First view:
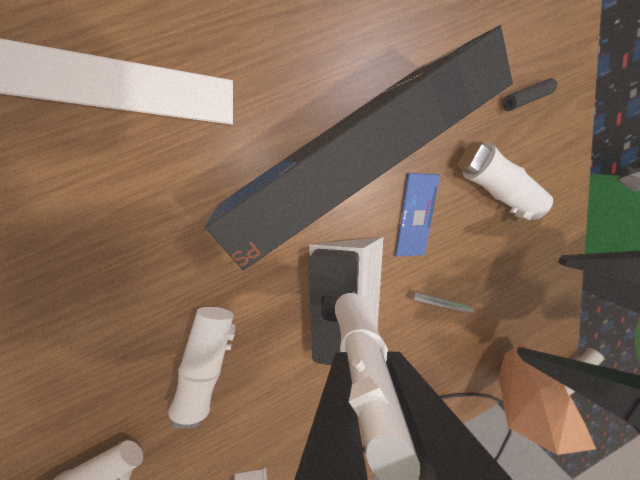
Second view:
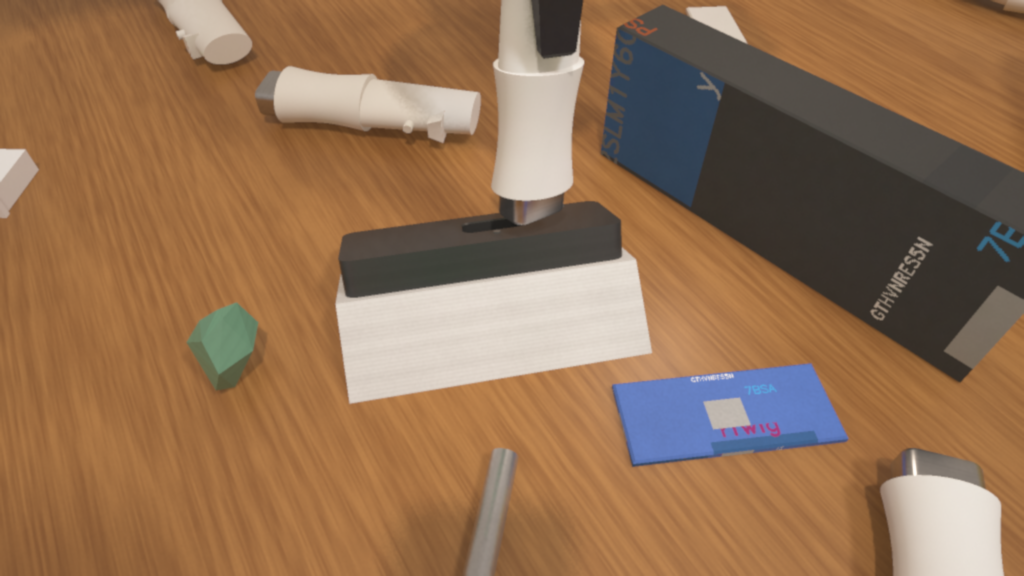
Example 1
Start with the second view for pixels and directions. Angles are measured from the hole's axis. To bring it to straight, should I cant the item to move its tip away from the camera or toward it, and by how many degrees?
Tip toward the camera, 13.5°
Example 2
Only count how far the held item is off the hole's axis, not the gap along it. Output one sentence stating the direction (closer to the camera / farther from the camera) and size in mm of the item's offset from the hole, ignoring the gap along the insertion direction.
The item is 12 mm closer to the camera.
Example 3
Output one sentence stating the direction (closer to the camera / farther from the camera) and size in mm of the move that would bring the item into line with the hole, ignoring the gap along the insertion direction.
Move it 12 mm farther from the camera.
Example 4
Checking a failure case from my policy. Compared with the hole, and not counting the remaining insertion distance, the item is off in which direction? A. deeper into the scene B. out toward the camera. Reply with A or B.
B
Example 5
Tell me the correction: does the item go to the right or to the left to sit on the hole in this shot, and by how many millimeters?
To the left, 11 millimeters
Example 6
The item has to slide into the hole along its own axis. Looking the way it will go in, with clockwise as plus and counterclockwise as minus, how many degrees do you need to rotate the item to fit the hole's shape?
+28.6°
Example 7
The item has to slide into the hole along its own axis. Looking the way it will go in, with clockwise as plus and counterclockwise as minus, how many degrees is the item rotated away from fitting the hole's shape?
-28.6°
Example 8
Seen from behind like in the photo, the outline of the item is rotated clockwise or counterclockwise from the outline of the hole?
counterclockwise
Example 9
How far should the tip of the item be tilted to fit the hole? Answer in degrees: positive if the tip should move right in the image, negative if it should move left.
+6.5°
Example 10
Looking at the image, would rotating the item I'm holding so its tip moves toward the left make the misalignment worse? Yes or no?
Yes
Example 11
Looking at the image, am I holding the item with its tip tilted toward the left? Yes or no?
Yes
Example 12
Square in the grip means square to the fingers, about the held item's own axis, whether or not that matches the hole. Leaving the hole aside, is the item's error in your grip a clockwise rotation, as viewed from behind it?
No
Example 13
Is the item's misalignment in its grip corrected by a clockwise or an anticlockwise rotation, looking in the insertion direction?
Clockwise
